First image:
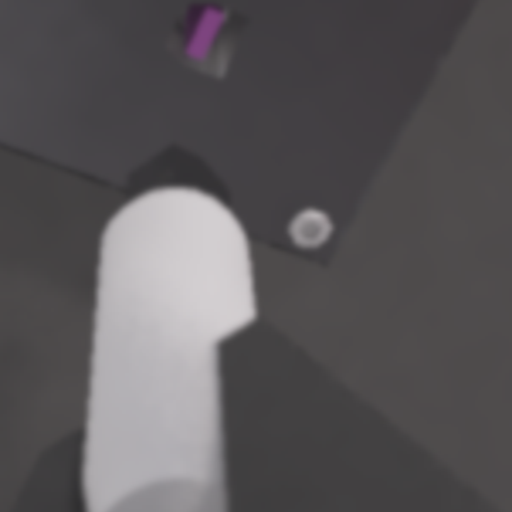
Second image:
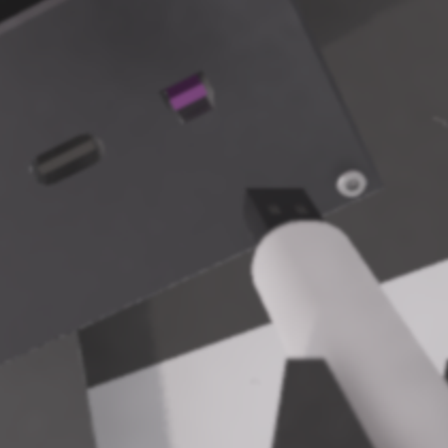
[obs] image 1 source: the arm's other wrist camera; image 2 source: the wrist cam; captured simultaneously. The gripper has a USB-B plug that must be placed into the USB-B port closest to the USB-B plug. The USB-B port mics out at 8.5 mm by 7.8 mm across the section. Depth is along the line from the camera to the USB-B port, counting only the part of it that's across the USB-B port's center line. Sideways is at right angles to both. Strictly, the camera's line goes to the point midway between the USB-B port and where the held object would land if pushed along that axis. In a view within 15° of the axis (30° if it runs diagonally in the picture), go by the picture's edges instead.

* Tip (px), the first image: (173,184)
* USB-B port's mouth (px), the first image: (205,37)
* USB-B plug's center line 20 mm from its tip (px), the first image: (175,300)
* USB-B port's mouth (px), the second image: (189,98)
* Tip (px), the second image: (271,210)
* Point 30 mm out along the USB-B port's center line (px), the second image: (235,183)
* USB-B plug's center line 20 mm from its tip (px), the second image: (324,303)
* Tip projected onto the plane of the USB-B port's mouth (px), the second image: (212,109)
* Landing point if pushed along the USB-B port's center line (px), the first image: (168,44)
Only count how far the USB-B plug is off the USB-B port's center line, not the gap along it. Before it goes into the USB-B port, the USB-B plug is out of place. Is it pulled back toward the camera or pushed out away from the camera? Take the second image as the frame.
Pushed out
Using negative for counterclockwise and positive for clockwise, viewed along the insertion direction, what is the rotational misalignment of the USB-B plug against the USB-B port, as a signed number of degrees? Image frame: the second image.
+29°
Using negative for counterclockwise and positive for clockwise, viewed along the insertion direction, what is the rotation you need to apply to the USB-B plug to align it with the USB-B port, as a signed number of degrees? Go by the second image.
-29°
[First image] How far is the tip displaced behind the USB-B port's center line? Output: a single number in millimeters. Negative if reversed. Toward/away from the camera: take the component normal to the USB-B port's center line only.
+0.7
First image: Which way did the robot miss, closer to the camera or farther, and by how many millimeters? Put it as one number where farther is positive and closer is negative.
+0.7 mm
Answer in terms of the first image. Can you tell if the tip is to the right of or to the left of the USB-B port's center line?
Left
